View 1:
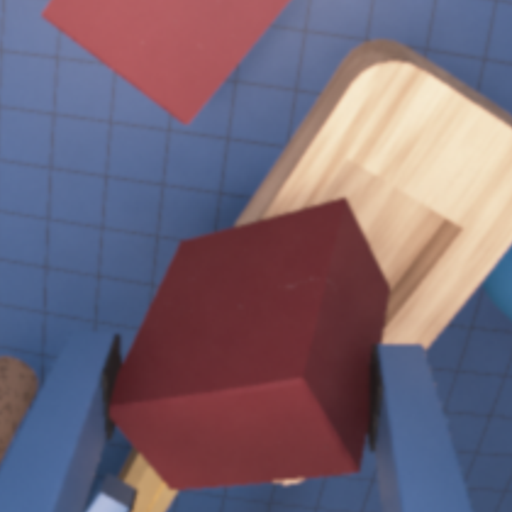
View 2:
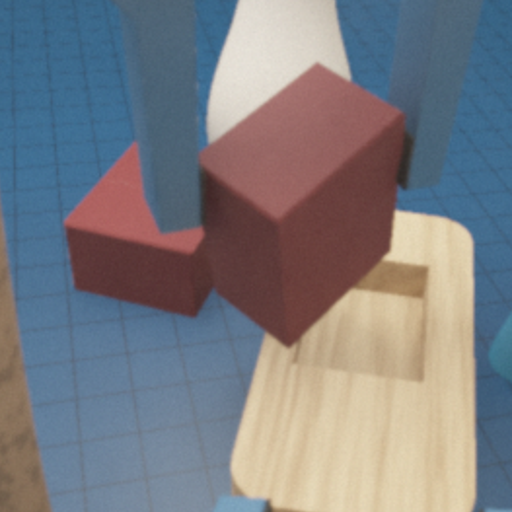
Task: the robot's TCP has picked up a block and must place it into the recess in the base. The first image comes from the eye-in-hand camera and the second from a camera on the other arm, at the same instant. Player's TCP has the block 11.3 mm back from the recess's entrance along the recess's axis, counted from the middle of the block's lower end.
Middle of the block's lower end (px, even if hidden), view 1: (285, 262)
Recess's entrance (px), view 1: (349, 273)
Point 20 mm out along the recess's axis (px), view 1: (354, 315)
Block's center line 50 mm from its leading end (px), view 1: (231, 432)
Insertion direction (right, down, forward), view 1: [0.11, -0.34, 0.94]
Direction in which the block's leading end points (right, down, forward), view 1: [0.28, -0.53, 0.80]
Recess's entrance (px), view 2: (366, 311)
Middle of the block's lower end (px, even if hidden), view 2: (304, 273)
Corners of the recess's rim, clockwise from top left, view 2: (317, 250), (429, 266), (423, 383), (292, 363)
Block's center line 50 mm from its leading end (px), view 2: (299, 143)
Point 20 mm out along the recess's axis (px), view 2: (374, 254)
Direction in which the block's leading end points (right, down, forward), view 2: [0.01, 0.54, 0.84]
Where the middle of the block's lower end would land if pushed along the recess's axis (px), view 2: (302, 304)
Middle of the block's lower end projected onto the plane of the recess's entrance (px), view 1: (285, 241)
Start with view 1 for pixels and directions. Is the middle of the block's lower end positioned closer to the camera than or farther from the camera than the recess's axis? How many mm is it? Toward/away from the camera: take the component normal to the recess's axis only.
Closer, 10.1 mm
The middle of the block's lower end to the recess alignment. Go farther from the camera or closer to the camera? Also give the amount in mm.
Farther, 10.1 mm
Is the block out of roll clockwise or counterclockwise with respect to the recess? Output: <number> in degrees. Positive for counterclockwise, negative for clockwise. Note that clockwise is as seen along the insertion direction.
-34
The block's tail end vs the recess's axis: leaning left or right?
Left
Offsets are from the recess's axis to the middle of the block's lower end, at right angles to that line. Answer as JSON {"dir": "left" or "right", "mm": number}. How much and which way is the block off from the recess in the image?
{"dir": "left", "mm": 14.9}
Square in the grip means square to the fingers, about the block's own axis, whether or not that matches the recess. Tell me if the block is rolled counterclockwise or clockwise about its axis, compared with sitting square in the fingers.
Counterclockwise
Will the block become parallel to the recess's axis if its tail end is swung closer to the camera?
Yes
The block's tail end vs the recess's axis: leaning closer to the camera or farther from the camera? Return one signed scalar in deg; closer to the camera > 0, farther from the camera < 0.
-12
